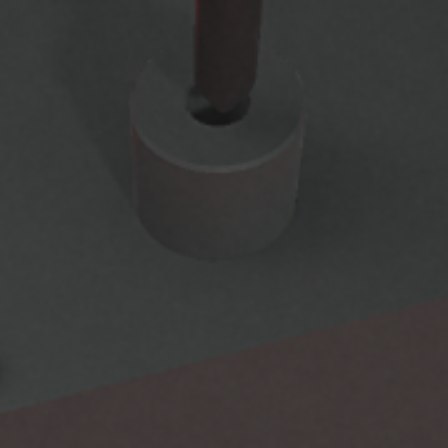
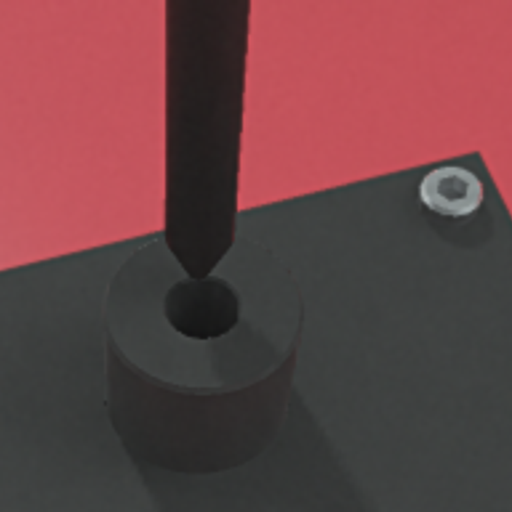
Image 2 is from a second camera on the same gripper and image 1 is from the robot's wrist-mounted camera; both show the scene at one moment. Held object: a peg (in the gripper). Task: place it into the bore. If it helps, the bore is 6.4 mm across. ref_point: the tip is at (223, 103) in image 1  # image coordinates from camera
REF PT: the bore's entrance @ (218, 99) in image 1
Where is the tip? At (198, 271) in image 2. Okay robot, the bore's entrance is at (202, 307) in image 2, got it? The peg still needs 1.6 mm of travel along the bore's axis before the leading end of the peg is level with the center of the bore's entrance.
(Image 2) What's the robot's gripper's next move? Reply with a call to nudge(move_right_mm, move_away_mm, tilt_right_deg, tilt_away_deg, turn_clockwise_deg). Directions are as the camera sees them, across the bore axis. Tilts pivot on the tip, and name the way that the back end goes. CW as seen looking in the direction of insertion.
nudge(0.6, -2.3, 1, -8, 0)
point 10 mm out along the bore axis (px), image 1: (221, 1)
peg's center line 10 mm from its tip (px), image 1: (228, 17)
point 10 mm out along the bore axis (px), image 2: (208, 216)
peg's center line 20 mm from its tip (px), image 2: (207, 32)
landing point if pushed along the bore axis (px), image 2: (197, 284)
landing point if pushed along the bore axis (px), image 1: (222, 117)
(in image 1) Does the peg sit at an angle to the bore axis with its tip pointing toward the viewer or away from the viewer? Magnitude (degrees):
away, 8.0 deg
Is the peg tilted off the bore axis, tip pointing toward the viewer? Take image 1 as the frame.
no
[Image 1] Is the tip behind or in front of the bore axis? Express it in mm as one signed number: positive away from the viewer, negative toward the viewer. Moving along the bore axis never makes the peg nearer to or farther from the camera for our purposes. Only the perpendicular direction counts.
-2.3
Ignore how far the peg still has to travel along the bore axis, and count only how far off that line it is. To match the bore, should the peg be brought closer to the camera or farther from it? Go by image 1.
Farther
